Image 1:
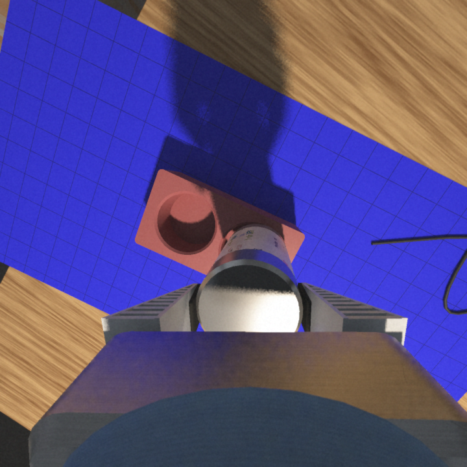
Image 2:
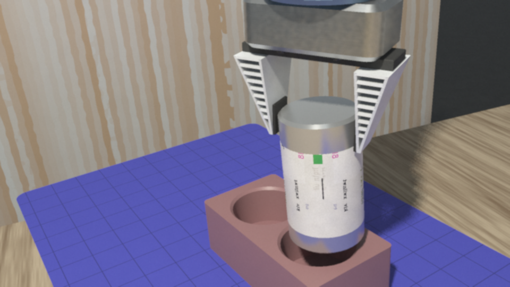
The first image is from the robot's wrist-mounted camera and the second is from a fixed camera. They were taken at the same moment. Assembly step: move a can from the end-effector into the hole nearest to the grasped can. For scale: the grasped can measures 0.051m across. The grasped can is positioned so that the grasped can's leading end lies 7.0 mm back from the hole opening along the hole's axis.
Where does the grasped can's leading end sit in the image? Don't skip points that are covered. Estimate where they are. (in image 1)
(255, 253)
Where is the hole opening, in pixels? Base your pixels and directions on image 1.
(250, 253)
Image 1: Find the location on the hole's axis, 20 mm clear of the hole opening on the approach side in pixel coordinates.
(249, 260)
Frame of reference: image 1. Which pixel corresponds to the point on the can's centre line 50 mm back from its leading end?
(252, 277)
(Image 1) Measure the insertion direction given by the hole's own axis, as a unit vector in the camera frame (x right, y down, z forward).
[0.09, -0.21, 0.97]
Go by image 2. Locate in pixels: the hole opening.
(318, 240)
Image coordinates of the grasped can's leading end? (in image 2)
(326, 232)
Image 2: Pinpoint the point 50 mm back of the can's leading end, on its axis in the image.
(322, 167)
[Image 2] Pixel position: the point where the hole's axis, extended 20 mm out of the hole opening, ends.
(317, 216)
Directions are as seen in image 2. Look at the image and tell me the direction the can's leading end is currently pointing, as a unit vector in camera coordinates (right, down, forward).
[0.11, 0.90, 0.42]
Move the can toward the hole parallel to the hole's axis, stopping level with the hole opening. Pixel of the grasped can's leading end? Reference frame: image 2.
(326, 240)
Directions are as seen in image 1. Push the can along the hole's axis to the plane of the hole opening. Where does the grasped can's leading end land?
(256, 250)
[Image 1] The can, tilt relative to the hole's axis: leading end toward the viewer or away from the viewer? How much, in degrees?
Toward, 1°
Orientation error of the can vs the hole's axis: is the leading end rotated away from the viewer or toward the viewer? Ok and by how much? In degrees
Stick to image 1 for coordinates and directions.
Toward, 1°
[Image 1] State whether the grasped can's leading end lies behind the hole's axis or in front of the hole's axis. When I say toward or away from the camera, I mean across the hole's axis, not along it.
In front
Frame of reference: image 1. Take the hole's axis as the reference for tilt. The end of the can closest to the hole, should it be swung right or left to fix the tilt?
It should be swung left.
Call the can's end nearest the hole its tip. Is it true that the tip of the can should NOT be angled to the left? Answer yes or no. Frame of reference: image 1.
no
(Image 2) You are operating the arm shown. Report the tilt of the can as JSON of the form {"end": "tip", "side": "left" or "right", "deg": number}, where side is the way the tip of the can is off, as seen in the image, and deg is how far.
{"end": "tip", "side": "right", "deg": 2}
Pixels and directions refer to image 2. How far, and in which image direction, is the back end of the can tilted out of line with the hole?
2° to the left
